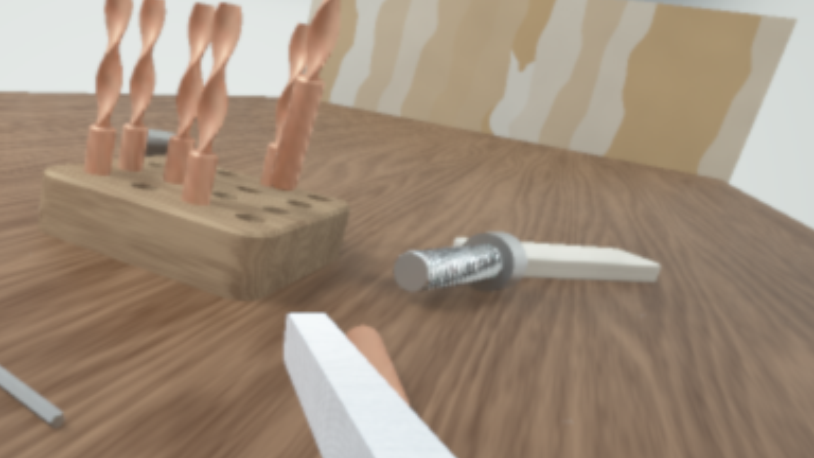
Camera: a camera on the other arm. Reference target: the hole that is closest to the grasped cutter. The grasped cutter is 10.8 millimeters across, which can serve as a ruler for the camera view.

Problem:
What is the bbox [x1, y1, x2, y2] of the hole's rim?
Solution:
[262, 206, 291, 214]

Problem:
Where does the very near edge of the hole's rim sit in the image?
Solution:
[276, 213]

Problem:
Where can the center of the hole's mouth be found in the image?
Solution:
[276, 210]

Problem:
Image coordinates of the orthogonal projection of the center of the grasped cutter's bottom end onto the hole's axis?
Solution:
[281, 188]

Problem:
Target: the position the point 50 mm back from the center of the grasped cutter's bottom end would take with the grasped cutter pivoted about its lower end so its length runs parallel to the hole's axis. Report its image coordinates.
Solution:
[311, 52]

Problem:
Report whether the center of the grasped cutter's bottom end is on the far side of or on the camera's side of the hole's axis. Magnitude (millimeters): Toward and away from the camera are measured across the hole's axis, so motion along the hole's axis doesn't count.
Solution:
Hard to tell from this view: somewhere between 8.0 mm to the camera's side and 9.0 mm to the far side. A closer look or another angle would help.

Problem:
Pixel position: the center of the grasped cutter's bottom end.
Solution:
[281, 186]

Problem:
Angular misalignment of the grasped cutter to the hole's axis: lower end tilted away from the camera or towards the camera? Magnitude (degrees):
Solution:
Away, 8°

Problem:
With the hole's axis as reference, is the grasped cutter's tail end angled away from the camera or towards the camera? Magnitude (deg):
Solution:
Towards, 8°

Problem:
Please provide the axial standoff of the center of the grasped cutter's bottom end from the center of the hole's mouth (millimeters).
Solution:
8.9 mm

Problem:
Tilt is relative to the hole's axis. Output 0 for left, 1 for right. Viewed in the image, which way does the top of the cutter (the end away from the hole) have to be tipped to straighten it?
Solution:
0

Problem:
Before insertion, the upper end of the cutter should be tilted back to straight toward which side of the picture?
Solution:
Left
